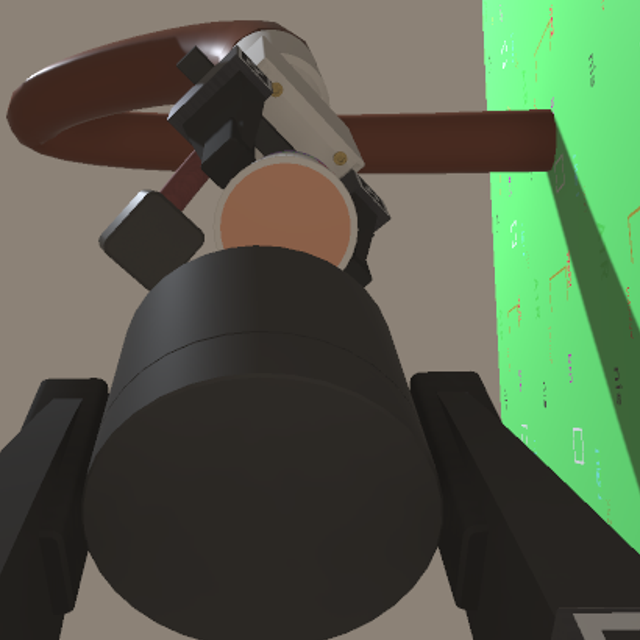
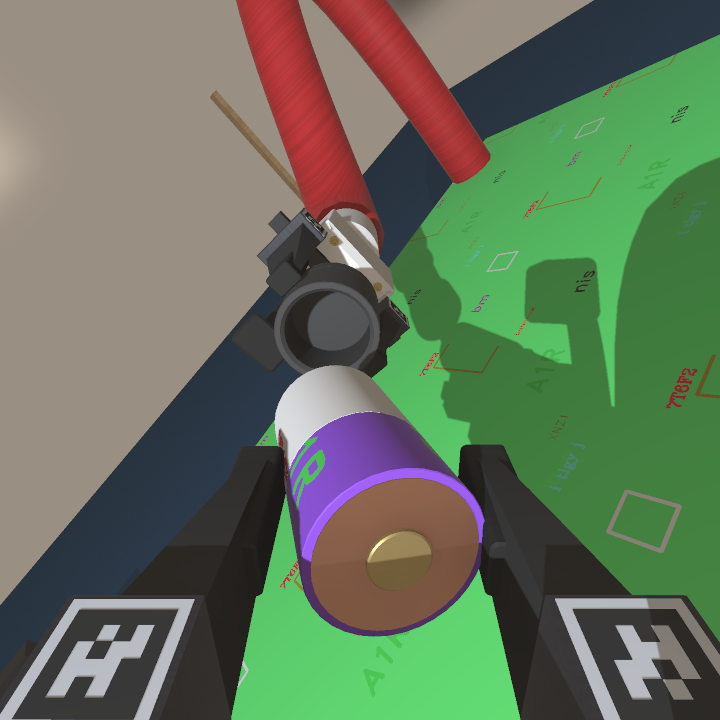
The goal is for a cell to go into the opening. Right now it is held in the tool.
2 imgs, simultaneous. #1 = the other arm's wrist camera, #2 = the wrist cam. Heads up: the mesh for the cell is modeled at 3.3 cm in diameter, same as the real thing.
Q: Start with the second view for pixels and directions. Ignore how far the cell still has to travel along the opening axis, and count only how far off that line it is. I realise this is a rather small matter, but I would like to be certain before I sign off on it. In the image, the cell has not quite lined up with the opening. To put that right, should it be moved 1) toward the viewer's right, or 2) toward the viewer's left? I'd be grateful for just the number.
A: 2
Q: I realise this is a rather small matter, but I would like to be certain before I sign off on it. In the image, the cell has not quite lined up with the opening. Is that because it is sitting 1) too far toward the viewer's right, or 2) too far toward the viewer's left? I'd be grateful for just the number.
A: 1
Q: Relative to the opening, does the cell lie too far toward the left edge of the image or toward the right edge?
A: It lies too far toward the right edge.
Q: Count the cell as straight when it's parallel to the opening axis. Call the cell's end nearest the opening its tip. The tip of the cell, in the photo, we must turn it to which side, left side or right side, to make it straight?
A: right
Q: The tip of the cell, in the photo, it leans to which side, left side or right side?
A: left
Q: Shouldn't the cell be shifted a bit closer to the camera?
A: Yes
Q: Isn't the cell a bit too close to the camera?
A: No
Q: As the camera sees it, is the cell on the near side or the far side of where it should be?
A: the far side
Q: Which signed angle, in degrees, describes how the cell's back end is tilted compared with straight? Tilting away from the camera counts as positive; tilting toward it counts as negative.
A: -11°
